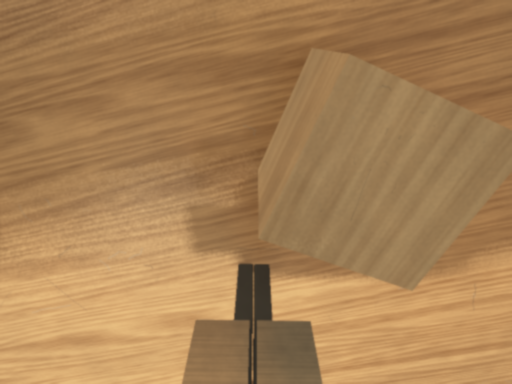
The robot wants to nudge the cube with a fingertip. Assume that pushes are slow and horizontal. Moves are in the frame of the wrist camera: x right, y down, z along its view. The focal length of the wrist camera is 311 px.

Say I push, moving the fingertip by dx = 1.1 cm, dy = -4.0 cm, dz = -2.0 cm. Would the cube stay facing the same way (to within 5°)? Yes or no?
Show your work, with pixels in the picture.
The push goes from [253, 282] to [285, 178].
In the picture, it goes mostly up.
The center of mass is at [358, 159]. Projected to the push's height, it's at [351, 151].
The push's line passes left of the center of mass.
Pushing up, left of the center of mass, turns it clockwise.
Answer: No

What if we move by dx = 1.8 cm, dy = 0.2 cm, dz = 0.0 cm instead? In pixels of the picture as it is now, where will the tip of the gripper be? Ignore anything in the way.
[298, 288]

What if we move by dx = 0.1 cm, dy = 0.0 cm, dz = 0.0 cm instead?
[256, 282]
